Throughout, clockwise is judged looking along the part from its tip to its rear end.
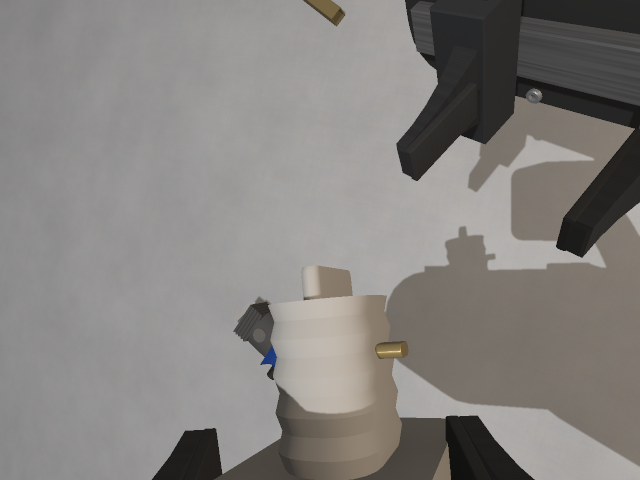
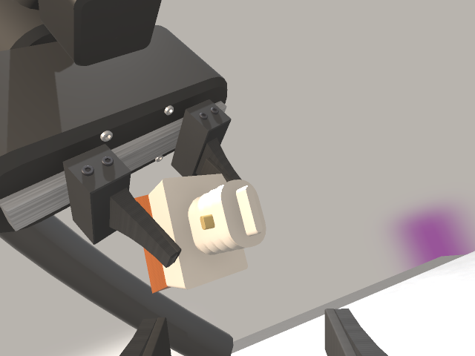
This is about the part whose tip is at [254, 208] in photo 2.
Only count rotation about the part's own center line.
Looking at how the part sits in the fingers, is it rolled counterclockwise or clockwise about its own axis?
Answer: Clockwise

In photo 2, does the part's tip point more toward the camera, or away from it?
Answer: Toward
